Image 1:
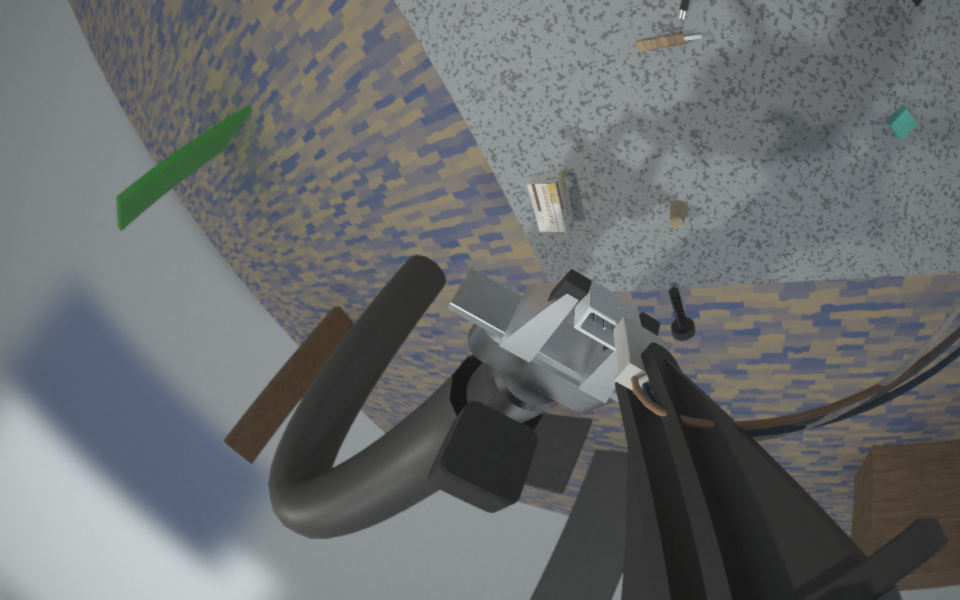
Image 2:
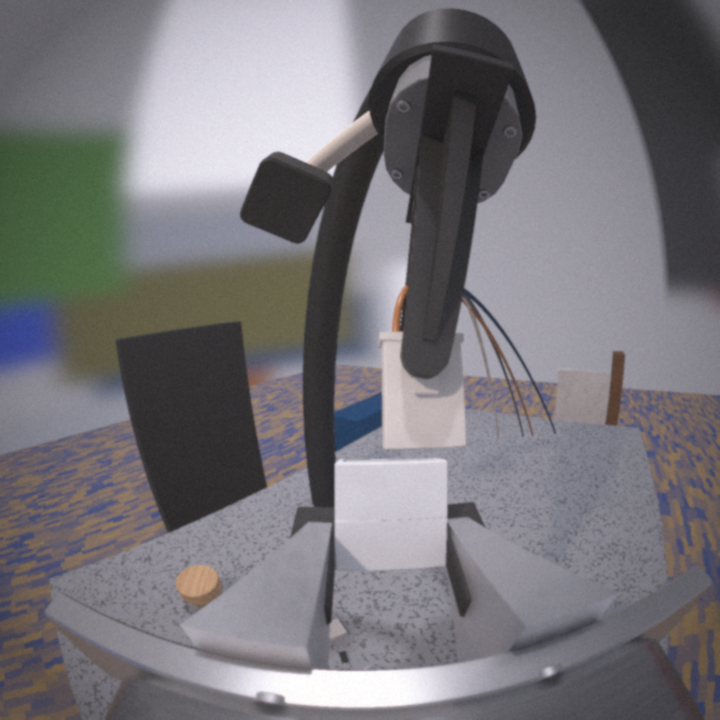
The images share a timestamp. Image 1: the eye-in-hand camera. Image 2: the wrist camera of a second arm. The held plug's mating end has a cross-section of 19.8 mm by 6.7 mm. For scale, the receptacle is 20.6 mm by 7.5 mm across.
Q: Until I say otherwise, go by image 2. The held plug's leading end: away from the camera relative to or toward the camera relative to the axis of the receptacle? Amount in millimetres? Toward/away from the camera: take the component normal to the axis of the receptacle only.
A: 7.5 mm away
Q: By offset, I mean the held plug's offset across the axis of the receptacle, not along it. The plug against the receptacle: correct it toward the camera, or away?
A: toward the camera
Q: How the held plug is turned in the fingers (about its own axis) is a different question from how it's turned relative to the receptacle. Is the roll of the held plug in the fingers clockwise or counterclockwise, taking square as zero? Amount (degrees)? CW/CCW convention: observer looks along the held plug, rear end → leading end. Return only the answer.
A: 1° counterclockwise
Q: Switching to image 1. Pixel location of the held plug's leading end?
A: (641, 336)
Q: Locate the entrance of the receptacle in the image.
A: (609, 333)
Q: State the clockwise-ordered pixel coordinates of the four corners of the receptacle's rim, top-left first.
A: (591, 311), (638, 339), (626, 354), (579, 327)
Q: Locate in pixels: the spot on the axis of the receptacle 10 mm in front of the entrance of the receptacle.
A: (610, 349)
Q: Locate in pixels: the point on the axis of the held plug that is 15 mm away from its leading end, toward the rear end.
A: (646, 361)
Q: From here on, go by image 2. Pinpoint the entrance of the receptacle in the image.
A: (389, 460)
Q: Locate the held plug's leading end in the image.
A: (424, 448)
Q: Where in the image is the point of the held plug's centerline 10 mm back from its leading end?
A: (423, 407)
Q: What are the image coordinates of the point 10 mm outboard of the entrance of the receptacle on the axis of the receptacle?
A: (389, 415)
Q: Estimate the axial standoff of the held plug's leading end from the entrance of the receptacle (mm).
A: 2.3
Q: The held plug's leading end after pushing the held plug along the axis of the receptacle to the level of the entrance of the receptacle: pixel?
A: (424, 458)
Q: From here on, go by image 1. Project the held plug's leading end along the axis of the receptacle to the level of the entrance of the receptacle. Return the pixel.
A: (640, 333)
